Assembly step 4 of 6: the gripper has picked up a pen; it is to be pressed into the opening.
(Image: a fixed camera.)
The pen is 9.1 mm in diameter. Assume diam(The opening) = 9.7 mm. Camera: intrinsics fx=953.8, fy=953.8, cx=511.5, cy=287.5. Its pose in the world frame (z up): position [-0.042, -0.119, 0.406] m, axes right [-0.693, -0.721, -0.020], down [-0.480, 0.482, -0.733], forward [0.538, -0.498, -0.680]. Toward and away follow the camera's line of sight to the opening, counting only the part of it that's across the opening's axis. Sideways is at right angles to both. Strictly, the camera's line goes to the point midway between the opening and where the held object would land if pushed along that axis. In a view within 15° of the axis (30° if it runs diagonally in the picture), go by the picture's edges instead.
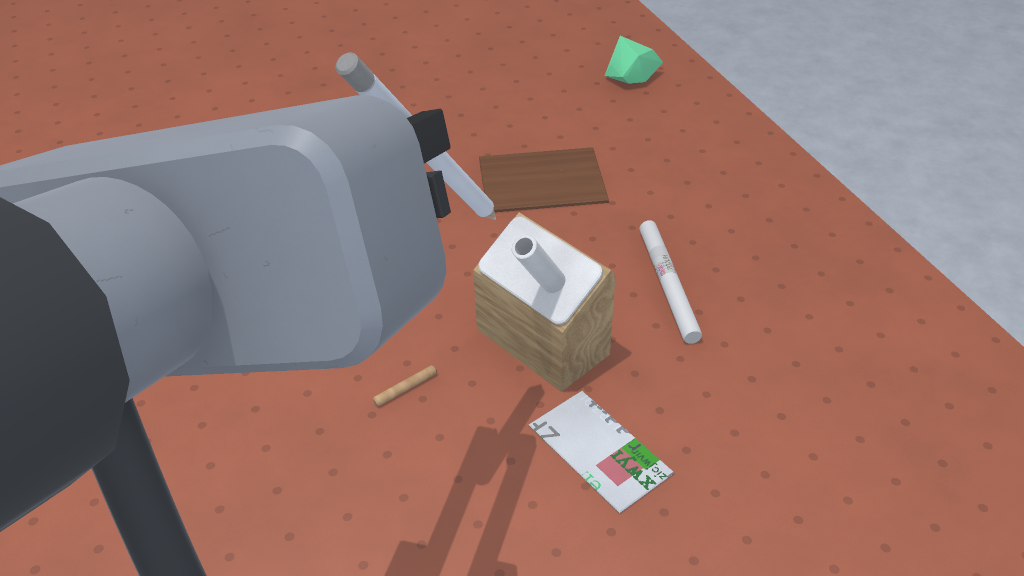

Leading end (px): (495, 218)
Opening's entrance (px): (523, 246)
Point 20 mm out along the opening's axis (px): (508, 228)
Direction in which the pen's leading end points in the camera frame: [0.37, 0.34, 0.86]
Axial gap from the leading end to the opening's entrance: 27 mm
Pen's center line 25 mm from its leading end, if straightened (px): (473, 193)
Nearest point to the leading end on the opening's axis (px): (503, 221)
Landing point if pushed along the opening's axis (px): (516, 243)

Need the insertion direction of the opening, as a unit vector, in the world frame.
[0.00, -0.50, -0.87]

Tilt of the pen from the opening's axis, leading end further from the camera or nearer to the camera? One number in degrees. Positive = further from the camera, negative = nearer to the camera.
3

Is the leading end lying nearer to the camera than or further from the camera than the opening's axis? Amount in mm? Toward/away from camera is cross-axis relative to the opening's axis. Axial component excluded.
Further, 4 mm

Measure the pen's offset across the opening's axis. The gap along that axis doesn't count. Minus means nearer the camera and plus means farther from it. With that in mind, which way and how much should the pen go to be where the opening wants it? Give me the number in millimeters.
-4 mm

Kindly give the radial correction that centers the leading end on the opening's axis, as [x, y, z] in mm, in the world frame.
[-4.7, -0.7, 0.4]

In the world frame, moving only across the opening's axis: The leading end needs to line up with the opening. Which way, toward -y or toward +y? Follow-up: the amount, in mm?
-y, 1 mm

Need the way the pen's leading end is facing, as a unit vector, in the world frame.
[0.05, -0.53, -0.84]

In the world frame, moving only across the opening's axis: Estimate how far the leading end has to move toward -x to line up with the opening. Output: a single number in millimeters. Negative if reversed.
5
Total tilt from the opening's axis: 4°
